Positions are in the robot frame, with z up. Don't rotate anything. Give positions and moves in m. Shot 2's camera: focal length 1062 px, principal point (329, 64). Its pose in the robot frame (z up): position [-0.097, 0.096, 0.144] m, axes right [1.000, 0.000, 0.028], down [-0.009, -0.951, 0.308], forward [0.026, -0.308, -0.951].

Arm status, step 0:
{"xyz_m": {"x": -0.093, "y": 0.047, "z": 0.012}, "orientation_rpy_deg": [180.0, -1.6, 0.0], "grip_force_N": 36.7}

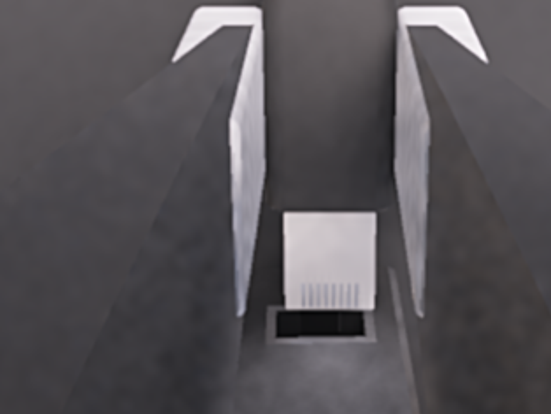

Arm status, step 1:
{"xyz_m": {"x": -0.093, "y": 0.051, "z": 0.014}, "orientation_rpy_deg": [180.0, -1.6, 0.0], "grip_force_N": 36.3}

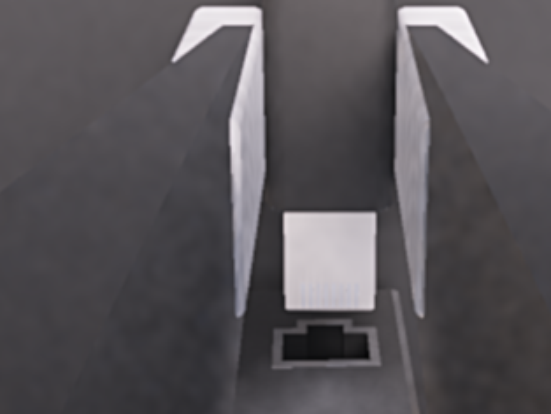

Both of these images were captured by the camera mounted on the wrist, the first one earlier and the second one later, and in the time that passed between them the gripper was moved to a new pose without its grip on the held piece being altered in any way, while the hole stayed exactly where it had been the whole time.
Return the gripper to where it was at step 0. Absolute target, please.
{"x": -0.093, "y": 0.047, "z": 0.012}
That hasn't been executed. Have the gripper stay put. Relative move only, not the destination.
{"x": 0.000, "y": 0.000, "z": 0.000}
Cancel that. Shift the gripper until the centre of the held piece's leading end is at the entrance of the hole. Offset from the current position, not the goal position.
{"x": -0.001, "y": -0.007, "z": 0.001}
